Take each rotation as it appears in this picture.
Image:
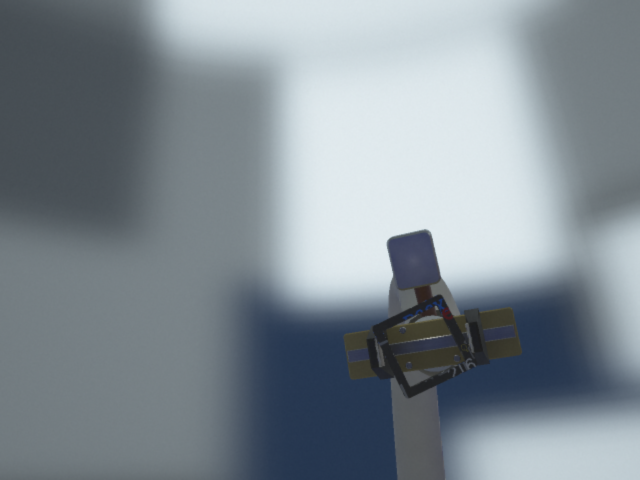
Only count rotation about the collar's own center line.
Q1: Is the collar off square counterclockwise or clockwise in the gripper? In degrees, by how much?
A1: Counterclockwise, 17°
